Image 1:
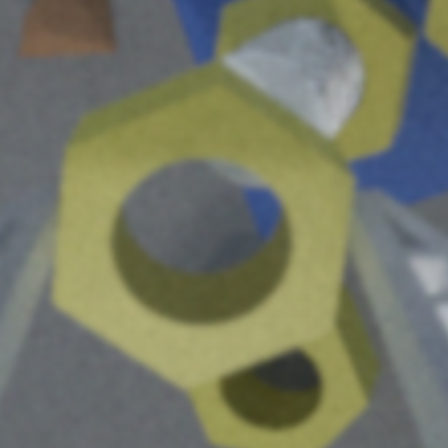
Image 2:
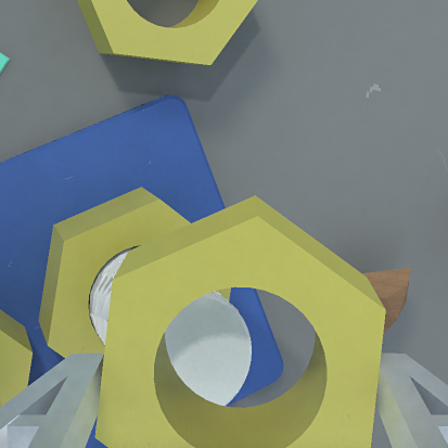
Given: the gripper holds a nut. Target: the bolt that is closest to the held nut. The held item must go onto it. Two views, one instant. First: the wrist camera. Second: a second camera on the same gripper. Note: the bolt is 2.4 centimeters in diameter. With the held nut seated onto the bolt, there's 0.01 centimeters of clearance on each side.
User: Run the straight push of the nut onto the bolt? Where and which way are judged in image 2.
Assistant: Not yet. Swing the nut's tail end 17.1 degrees right, pivoting on its leading end. Move the nut 0.0038 m left and 0.0090 m down in the image. Then slide it straight on.
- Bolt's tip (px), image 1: (255, 120)
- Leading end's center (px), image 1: (202, 199)
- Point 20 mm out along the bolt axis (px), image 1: (221, 149)
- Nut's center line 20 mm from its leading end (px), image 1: (201, 243)
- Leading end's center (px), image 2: (240, 332)
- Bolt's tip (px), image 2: (190, 357)
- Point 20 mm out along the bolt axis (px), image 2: (222, 396)
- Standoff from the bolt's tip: 0.0173 m
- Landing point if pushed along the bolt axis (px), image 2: (211, 305)
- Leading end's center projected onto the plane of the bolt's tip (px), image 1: (232, 170)
